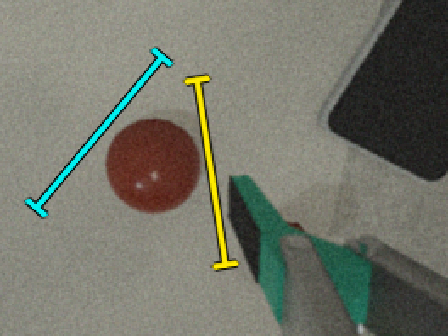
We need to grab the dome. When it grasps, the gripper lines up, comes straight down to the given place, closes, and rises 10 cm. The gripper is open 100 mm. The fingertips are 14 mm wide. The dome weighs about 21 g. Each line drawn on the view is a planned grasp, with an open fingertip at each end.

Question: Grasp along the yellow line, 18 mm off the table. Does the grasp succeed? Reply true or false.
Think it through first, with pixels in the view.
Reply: Open fingertips: [197, 80] and [225, 264]
Way in: clear.
Between the pads: nothing. They close 3 mm to the side of it.
Answer: false
